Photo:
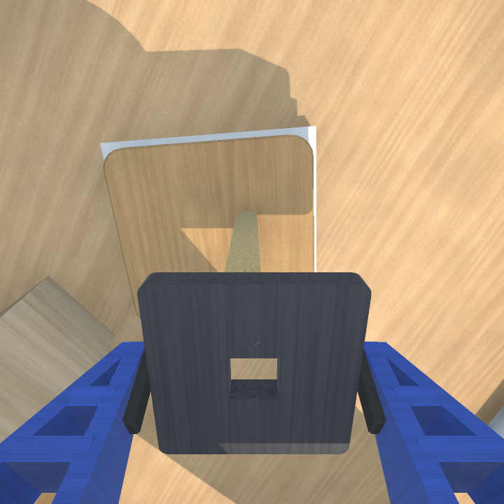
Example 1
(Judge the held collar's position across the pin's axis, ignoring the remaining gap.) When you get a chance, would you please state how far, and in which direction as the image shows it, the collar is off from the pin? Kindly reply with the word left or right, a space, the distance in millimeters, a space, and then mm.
right 2.4 mm
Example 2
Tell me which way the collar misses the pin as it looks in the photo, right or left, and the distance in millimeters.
Right, 2.4 millimeters
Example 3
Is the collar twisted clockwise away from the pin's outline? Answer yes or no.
Yes
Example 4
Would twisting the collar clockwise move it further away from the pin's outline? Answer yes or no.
Yes
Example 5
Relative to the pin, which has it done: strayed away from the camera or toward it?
away
